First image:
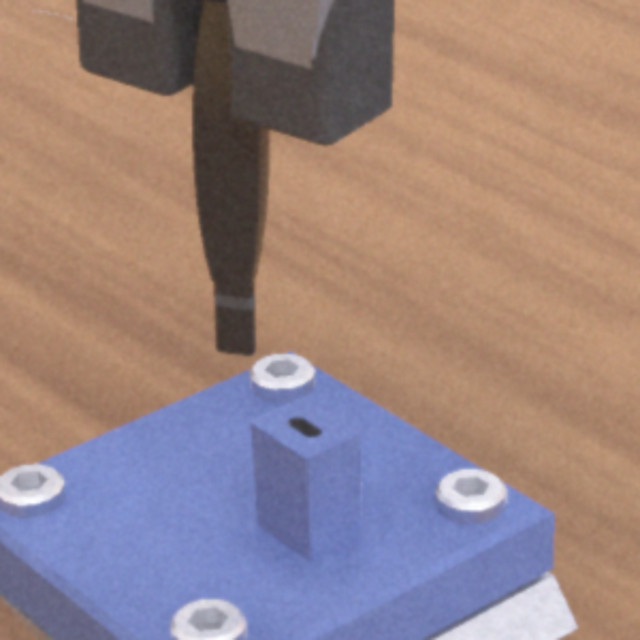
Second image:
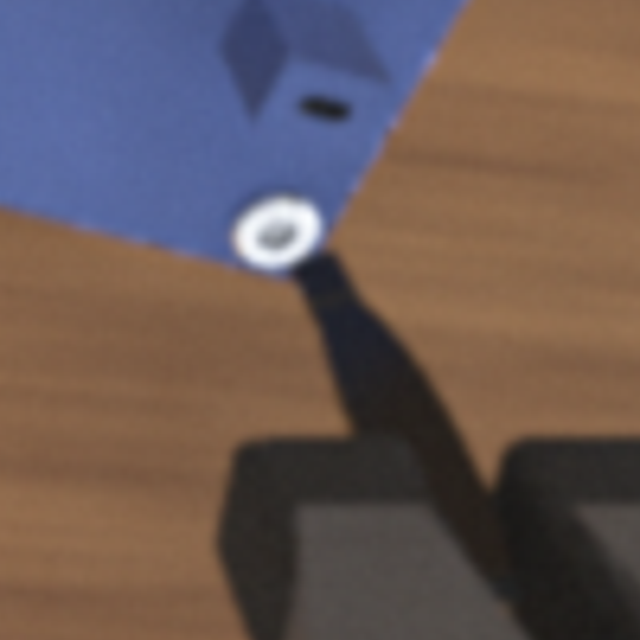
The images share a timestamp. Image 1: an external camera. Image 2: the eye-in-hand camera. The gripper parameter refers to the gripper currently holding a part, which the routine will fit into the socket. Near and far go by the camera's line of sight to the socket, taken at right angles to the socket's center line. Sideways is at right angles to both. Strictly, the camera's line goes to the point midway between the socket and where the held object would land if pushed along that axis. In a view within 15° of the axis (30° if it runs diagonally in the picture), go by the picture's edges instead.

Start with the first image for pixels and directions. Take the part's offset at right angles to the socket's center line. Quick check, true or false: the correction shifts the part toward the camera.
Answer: False
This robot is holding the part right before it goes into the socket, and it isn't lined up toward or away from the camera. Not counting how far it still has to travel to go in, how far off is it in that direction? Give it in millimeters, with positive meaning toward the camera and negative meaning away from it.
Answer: +3.2 mm
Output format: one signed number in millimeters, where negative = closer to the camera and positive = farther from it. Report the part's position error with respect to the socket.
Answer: -3.2
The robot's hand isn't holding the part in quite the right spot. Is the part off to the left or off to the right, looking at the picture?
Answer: It's off to the left.
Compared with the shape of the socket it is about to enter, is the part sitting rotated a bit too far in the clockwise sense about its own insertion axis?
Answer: No
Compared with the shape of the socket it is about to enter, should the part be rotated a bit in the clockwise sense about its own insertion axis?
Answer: Yes
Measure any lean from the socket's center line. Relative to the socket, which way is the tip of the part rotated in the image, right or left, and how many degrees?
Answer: Left, 2 degrees
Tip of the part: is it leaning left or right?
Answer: Left.
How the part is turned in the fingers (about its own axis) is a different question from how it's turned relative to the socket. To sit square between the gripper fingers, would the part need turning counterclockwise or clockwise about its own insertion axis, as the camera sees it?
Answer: Clockwise
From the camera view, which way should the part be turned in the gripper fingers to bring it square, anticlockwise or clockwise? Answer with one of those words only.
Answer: clockwise
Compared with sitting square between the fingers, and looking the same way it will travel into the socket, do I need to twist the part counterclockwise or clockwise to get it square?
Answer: clockwise
